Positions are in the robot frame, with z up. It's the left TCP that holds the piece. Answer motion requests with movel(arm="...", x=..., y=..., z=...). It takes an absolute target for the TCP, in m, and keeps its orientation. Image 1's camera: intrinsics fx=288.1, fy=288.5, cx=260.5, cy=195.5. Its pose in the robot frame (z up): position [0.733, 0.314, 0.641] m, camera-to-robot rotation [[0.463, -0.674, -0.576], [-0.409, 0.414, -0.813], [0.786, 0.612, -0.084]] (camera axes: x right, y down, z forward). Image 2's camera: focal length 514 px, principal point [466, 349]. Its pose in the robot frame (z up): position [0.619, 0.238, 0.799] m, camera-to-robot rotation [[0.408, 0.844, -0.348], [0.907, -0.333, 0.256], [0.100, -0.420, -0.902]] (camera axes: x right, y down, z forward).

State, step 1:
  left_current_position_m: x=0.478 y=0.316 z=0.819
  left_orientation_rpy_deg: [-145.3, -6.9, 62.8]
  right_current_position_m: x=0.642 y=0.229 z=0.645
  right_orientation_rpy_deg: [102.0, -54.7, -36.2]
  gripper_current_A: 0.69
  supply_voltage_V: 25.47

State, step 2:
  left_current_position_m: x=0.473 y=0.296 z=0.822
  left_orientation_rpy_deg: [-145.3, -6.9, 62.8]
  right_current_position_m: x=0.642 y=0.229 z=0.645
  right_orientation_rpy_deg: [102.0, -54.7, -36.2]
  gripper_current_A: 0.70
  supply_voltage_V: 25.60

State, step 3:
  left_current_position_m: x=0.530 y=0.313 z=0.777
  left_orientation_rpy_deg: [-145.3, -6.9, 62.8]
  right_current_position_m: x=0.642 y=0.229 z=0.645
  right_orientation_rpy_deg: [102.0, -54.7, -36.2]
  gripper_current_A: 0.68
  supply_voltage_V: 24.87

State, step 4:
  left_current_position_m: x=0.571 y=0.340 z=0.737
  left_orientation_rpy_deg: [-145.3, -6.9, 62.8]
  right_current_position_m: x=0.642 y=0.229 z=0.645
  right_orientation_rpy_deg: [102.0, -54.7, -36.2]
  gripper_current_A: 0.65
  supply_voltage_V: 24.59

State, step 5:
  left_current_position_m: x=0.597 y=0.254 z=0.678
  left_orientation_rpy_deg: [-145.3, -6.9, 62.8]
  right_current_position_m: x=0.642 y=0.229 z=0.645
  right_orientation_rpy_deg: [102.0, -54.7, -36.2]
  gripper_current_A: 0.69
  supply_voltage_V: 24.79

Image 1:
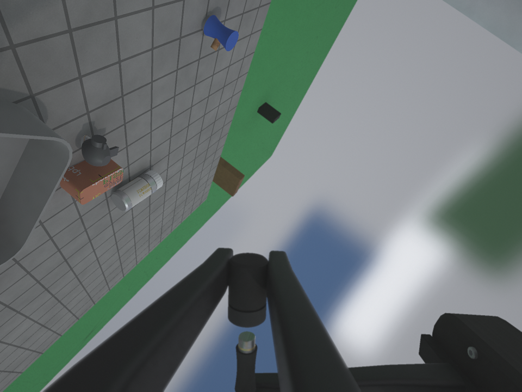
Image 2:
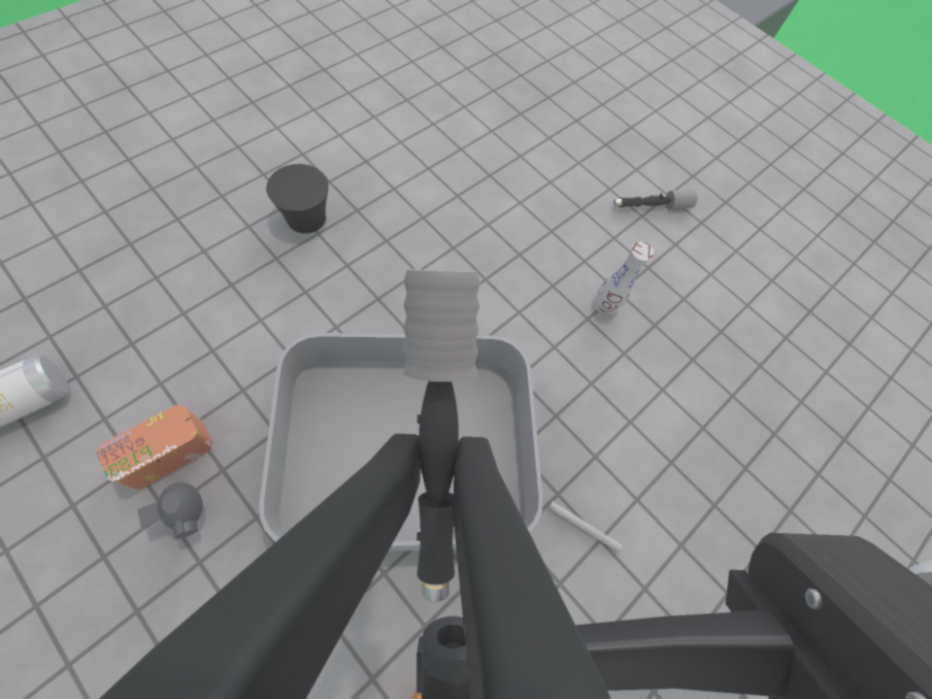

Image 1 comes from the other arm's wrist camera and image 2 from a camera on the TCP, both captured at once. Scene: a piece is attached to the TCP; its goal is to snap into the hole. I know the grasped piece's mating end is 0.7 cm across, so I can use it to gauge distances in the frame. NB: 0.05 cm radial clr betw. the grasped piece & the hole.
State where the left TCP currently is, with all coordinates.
x=0.597 y=0.254 z=0.678
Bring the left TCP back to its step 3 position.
movel(arm="left", x=0.530, y=0.313, z=0.777)
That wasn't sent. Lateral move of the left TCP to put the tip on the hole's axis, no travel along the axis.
movel(arm="left", x=0.599, y=0.258, z=0.679)
